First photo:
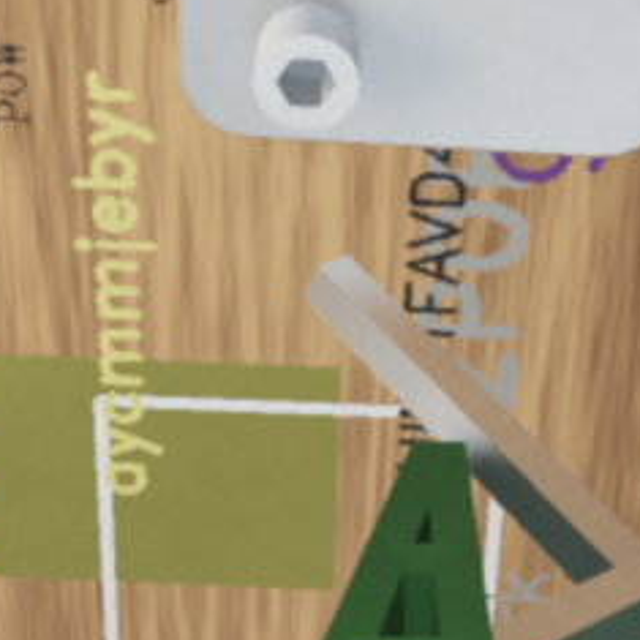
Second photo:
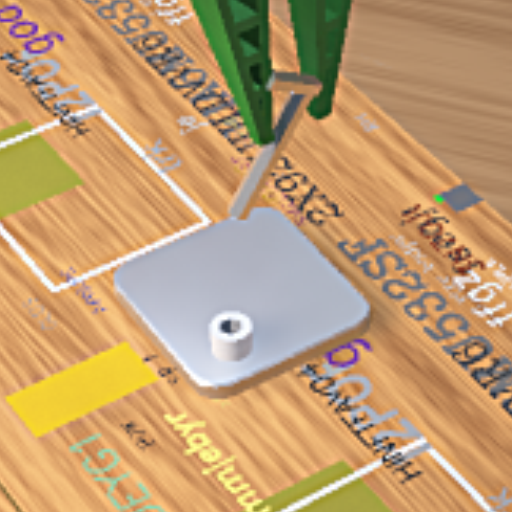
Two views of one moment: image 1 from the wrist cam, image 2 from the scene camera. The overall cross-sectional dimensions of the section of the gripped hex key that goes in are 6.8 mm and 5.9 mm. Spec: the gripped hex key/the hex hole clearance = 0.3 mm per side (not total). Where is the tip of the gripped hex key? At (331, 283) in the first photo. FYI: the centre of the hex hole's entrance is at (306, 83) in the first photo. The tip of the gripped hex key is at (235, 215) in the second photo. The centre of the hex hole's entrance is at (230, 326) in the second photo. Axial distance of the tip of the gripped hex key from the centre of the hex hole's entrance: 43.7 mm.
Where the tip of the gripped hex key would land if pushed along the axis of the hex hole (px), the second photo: (242, 320)
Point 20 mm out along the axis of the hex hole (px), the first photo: (299, 163)
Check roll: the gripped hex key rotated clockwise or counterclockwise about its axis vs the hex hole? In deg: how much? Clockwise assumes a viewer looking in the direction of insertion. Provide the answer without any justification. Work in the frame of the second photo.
4 deg counterclockwise
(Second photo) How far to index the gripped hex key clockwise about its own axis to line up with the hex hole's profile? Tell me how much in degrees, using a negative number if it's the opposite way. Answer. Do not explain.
4
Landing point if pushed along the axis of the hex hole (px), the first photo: (340, 83)
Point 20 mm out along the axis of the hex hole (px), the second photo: (227, 279)
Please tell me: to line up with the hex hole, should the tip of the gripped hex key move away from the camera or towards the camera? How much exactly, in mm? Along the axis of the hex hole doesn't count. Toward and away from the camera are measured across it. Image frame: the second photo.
2.1 mm towards
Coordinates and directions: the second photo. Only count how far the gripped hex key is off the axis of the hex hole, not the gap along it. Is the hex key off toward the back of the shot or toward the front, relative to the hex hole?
Toward the back
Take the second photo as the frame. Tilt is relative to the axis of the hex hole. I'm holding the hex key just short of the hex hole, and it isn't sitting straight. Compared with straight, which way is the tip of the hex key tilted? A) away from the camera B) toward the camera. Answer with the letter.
B
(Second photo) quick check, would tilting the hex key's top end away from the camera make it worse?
yes
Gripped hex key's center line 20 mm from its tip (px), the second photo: (265, 160)
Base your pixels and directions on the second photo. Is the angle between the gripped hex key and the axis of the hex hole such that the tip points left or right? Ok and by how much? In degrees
29 deg left
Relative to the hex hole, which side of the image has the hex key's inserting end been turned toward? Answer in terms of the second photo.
Left
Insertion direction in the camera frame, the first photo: [0.05, -0.43, 0.90]
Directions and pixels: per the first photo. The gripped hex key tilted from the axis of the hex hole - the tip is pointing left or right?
Left
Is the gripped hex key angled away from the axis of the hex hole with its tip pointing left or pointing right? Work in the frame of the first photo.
Left
